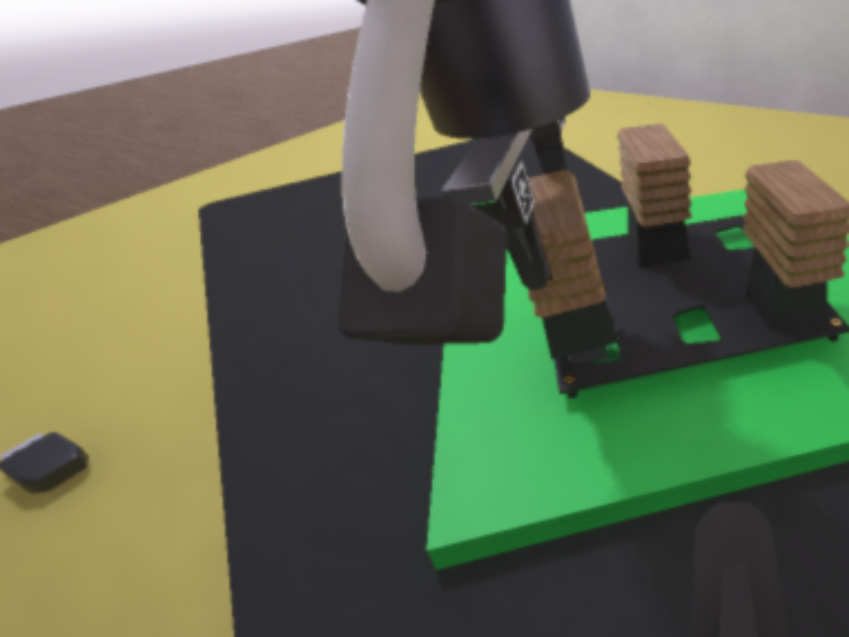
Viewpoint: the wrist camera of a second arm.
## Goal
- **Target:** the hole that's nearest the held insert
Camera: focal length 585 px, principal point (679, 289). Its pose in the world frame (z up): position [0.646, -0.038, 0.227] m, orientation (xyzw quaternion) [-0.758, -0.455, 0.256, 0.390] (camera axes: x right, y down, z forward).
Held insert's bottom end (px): (586, 344)
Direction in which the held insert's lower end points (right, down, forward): [0.13, 0.80, 0.58]
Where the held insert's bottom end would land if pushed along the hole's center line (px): (586, 346)
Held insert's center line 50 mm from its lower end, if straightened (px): (571, 253)

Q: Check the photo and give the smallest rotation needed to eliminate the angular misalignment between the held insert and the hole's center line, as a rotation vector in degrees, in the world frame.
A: [-6, 1, 0]

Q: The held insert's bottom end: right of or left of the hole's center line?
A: Left

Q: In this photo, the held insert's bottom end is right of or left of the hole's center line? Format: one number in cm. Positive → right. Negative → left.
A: -0.5

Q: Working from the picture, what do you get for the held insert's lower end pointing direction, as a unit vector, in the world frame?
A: [0.02, 0.10, -0.99]

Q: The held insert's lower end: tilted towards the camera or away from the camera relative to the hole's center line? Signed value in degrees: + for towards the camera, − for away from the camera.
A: 0

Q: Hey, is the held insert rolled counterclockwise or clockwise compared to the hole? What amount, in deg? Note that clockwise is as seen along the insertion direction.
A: Clockwise, 1°

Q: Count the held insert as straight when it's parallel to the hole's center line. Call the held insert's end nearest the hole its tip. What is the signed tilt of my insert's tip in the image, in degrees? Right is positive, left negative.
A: 6°

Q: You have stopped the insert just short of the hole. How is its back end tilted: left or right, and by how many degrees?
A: Left, 6°
